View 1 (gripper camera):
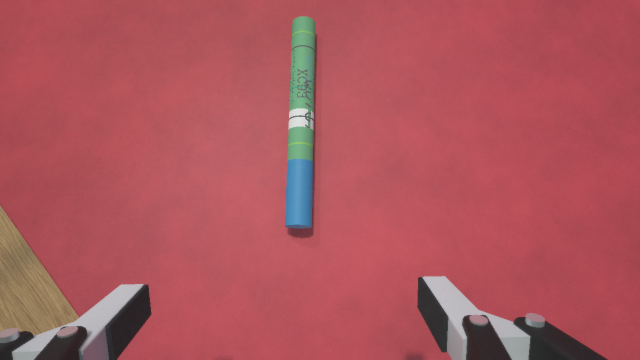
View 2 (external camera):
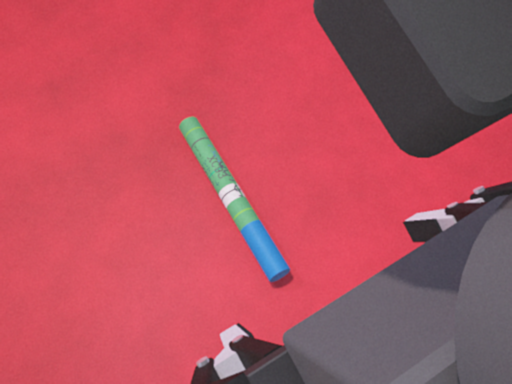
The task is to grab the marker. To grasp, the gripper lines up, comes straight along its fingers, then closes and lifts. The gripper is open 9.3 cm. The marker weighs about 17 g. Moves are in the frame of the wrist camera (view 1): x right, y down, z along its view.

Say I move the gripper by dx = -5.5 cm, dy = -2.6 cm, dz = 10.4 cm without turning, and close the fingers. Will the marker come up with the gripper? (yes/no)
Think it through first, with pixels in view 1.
Open fingertips: (134, 205) and (287, 202)
Their height above the table: 0.5 cm
Way in: a finger hits the marker at (298, 217).
Answer: no
